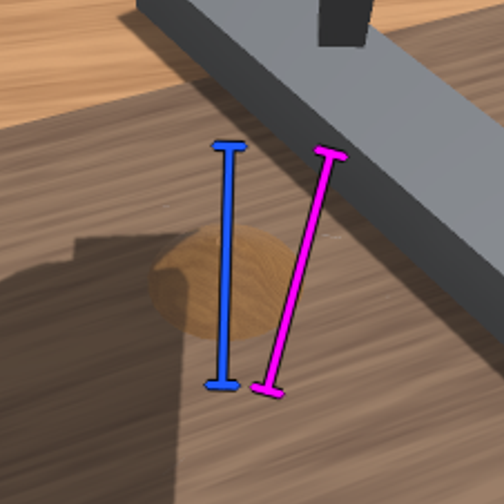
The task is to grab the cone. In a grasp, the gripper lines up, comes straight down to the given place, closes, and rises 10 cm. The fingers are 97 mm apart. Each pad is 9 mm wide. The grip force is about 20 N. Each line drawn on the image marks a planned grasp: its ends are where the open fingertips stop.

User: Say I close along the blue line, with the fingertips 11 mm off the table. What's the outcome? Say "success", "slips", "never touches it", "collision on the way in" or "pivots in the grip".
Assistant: slips
